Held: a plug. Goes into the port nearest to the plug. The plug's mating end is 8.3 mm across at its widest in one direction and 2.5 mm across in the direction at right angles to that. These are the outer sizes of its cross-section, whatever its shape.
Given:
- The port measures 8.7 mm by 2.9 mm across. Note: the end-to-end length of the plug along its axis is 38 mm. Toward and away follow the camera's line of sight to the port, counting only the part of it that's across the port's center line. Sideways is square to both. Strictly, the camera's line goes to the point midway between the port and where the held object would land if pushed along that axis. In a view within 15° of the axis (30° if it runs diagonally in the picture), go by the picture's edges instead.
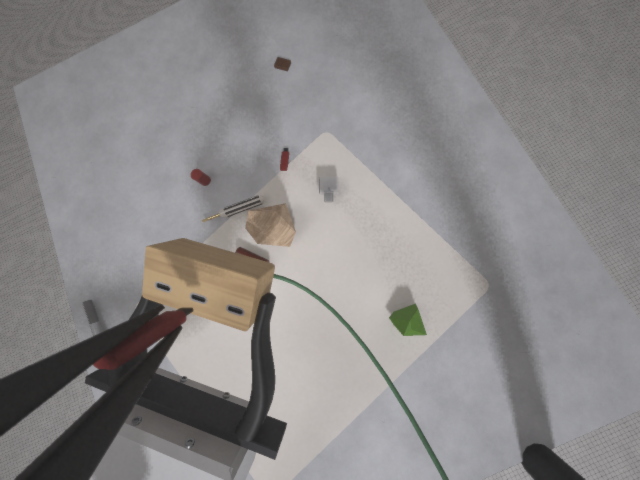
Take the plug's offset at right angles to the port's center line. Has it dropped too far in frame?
Yes
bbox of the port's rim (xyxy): [191, 294, 205, 302]
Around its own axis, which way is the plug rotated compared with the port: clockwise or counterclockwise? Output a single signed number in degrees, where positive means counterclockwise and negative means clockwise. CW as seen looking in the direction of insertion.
+21
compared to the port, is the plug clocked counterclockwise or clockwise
counterclockwise
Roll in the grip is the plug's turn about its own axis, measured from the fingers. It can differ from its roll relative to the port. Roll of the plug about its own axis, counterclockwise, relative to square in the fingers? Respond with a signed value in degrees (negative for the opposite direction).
-26
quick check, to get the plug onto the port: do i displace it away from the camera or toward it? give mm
away from the camera, 1.5 mm
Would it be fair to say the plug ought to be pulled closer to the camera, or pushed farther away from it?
pushed
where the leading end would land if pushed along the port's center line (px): (202, 299)
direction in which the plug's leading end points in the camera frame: [0.19, -0.18, 0.97]
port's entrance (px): (198, 298)
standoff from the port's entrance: 11.6 mm
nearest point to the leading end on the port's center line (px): (182, 308)
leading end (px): (186, 309)
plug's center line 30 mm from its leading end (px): (126, 347)
